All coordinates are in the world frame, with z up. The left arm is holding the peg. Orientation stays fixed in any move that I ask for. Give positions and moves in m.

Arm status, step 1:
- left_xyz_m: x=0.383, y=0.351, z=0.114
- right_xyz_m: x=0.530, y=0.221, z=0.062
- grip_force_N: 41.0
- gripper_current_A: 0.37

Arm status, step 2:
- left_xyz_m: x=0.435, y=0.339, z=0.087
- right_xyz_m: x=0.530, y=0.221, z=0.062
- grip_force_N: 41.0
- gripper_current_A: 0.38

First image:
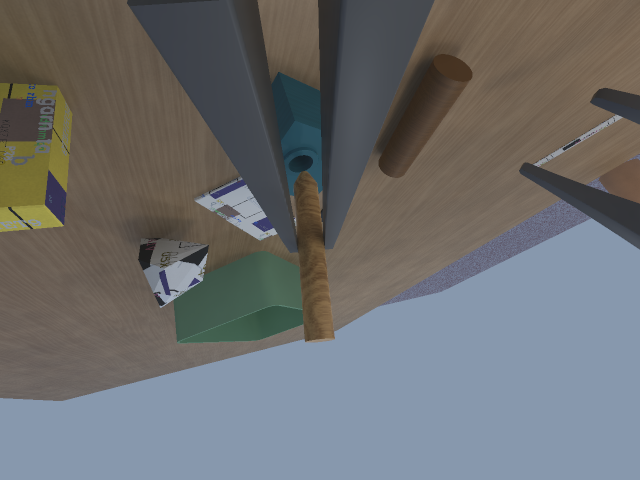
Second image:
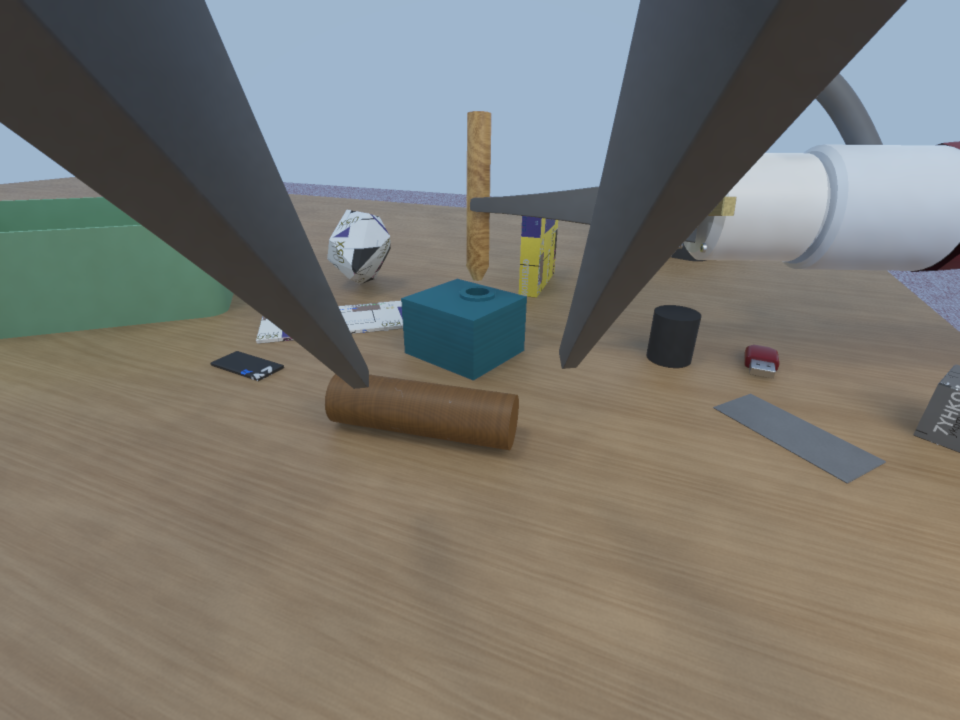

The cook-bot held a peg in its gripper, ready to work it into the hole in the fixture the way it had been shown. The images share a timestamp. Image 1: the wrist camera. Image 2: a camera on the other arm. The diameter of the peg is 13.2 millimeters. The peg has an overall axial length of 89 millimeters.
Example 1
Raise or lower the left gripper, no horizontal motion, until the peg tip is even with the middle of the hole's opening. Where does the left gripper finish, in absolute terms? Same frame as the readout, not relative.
x=0.435, y=0.339, z=0.080
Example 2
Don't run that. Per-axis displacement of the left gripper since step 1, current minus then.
x=0.052, y=-0.012, z=-0.027
